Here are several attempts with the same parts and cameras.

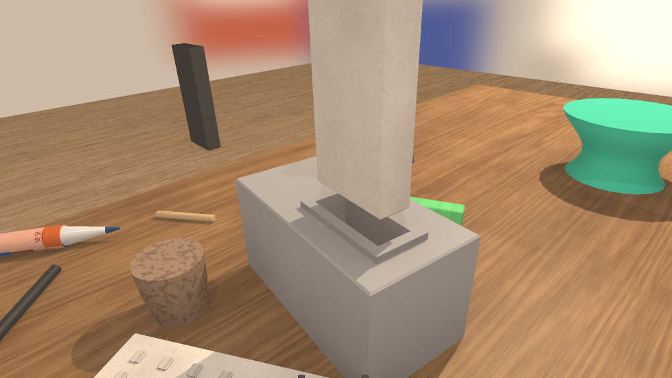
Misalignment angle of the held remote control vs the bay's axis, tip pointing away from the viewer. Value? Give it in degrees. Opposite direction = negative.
0
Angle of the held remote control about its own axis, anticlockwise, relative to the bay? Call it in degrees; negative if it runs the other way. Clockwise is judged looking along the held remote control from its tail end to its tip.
0
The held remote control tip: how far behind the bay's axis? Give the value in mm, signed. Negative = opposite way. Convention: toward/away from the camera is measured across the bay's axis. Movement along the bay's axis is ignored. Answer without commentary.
-0.1
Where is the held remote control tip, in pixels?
[360, 195]
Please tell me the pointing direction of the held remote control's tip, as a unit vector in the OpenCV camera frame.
[0.03, 0.89, 0.46]

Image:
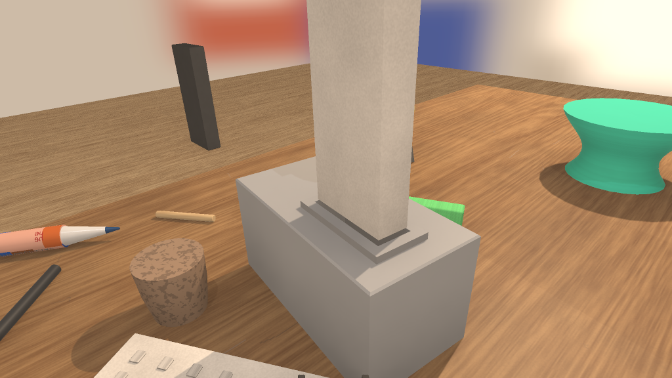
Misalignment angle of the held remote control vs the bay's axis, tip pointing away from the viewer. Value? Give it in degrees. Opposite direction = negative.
0
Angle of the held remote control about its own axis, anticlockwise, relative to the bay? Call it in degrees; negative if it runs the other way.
0
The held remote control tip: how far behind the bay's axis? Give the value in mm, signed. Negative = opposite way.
0.0
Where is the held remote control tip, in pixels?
[359, 214]
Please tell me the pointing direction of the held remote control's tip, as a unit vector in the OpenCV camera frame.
[0.03, 0.89, 0.46]

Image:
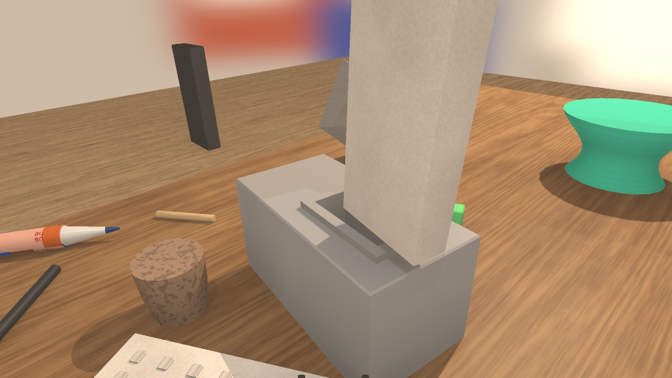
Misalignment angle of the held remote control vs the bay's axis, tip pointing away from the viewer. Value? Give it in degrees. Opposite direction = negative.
3
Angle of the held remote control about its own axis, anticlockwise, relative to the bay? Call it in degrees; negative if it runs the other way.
-2
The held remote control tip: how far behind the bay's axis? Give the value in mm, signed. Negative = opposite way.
-15.2
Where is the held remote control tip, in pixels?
[389, 230]
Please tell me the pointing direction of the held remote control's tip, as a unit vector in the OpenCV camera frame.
[-0.02, 0.86, 0.51]

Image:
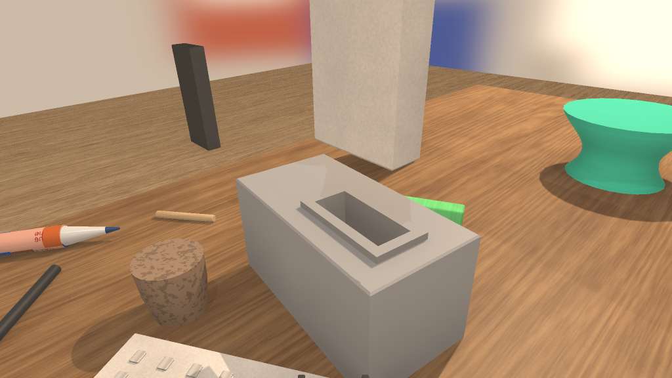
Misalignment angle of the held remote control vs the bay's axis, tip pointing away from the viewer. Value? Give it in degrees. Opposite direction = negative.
1
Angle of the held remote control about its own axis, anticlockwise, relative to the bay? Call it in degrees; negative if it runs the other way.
6
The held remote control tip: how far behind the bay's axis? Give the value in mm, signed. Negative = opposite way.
-2.0
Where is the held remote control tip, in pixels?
[363, 150]
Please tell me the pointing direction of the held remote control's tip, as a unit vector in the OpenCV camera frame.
[0.01, 0.88, 0.47]

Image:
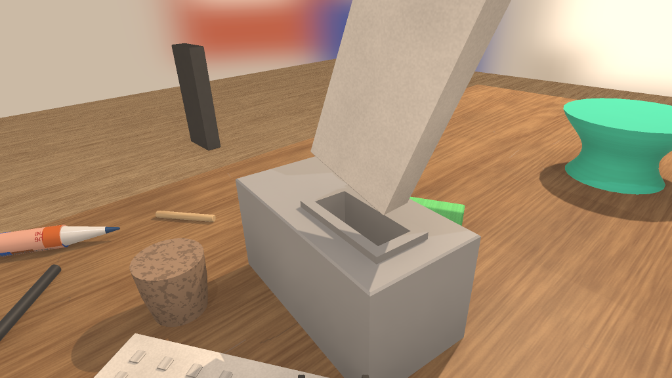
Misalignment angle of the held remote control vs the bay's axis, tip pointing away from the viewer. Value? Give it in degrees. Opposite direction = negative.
11
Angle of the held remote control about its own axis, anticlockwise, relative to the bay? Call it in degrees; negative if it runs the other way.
10
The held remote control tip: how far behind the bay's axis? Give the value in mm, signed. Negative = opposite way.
-1.9
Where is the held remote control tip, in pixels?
[356, 179]
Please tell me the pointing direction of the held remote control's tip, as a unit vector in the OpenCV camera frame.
[-0.26, 0.75, 0.61]

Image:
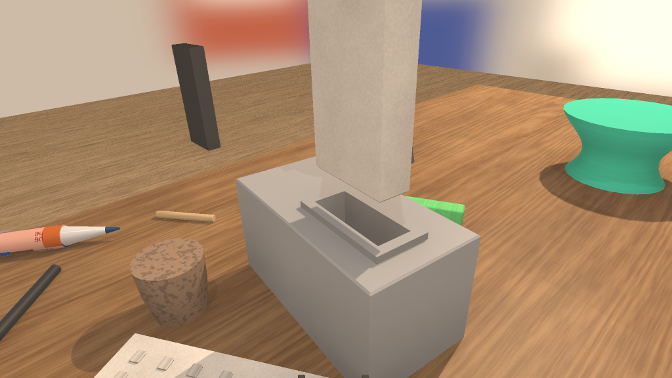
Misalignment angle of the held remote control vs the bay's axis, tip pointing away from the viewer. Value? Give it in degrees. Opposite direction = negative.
0
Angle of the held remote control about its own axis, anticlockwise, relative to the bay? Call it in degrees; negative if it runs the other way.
0
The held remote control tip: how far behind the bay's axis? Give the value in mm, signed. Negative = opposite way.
0.0
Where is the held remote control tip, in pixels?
[359, 180]
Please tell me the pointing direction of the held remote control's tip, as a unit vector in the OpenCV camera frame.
[0.03, 0.89, 0.46]

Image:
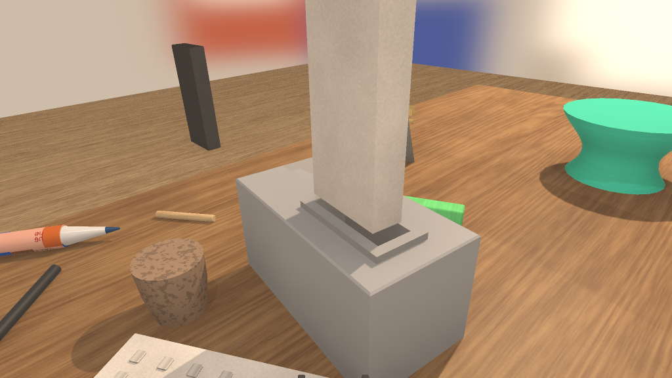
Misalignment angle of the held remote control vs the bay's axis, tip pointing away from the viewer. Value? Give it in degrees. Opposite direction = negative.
0
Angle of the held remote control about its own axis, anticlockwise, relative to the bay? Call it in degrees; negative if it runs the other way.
0
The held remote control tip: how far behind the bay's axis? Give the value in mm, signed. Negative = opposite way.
1.8
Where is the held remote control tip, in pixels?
[354, 209]
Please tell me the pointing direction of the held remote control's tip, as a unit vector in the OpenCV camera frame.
[0.02, 0.89, 0.45]

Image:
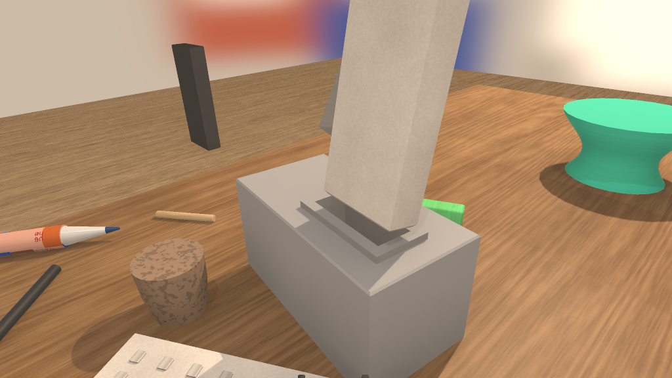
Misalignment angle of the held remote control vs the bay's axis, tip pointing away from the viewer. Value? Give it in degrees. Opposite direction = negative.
-7
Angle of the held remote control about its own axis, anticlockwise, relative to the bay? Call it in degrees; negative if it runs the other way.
1
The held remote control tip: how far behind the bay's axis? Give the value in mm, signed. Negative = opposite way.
-3.6
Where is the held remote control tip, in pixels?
[366, 208]
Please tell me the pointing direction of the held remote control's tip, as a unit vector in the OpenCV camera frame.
[-0.14, 0.93, 0.35]
